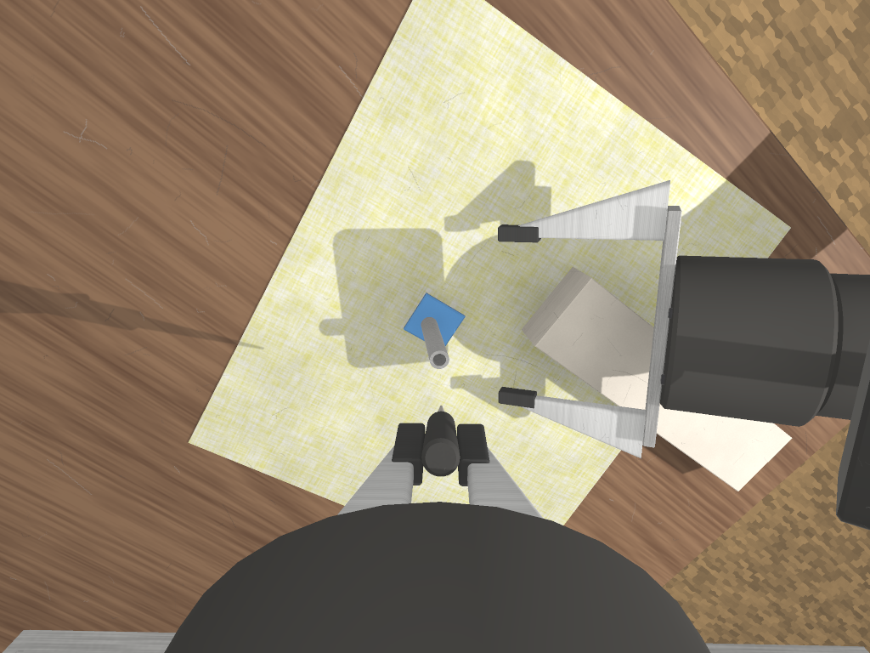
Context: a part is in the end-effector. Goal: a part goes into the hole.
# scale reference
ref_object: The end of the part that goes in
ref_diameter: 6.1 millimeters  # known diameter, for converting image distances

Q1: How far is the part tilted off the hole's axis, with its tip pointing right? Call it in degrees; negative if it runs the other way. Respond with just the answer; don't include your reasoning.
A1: 1.4
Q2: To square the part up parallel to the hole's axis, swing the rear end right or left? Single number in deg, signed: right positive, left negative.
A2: 1.4
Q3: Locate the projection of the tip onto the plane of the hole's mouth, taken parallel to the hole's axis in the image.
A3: [434, 377]
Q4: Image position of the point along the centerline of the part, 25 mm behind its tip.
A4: [441, 414]
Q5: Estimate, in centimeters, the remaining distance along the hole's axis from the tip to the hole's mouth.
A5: 3.13 cm
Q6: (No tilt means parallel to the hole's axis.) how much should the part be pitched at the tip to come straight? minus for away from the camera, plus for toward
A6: +21.5°
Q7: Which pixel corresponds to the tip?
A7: [441, 406]
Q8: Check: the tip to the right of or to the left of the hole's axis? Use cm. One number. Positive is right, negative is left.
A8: -0.50
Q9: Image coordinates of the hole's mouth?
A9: [439, 359]
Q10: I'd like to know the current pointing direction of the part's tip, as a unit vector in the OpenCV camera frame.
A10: [0.01, 0.03, 1.00]
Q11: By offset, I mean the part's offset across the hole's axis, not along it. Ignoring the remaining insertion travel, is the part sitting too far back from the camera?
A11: Yes.
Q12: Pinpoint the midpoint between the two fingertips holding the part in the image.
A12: [440, 434]
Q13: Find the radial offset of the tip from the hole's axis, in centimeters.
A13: 1.02
